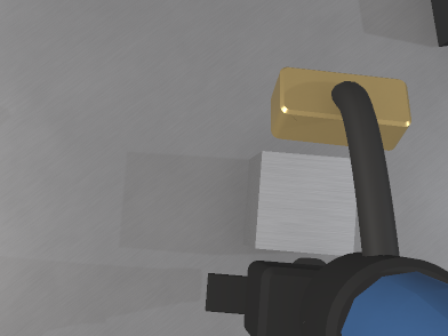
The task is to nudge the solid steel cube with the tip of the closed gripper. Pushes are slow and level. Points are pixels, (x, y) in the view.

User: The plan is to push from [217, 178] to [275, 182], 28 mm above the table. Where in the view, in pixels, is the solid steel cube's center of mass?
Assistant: [297, 204]

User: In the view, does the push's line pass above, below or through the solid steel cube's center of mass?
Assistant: Above it

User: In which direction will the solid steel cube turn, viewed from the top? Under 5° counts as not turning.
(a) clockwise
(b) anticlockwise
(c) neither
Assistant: a
